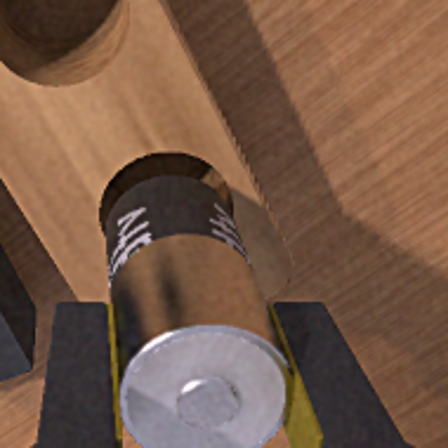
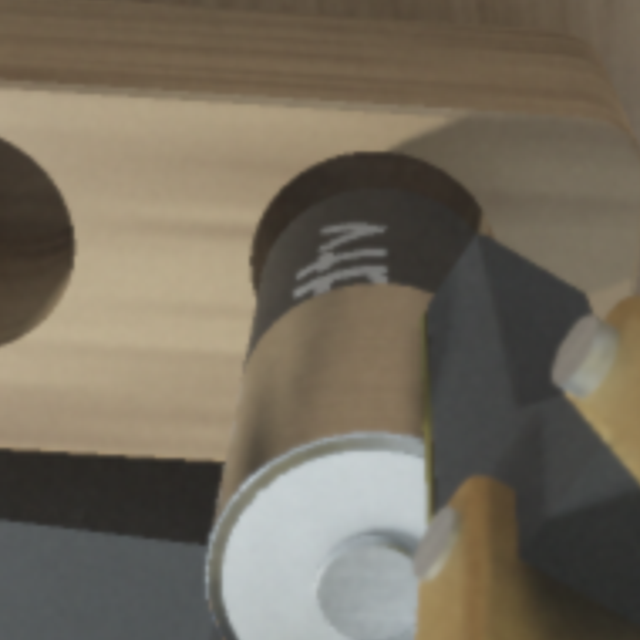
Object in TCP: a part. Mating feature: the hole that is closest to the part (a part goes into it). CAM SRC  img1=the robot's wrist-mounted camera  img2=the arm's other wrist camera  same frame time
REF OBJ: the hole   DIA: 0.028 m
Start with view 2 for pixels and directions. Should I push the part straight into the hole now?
Yes. It's lined up and straight, so slide it straight in.
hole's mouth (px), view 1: (166,212)
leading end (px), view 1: (169,232)
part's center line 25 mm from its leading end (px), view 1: (184,303)
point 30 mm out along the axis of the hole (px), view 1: (183,293)
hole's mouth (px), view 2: (373,267)
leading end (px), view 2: (379,297)
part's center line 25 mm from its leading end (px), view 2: (376,416)
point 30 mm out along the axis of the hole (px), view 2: (369,402)
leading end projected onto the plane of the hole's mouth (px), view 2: (379,270)
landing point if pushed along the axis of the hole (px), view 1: (165,216)

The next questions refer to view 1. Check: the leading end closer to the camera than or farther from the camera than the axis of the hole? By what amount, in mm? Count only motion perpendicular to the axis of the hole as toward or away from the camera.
1 mm farther

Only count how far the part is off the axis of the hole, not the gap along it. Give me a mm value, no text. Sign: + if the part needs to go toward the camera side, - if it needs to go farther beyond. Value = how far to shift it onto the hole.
1
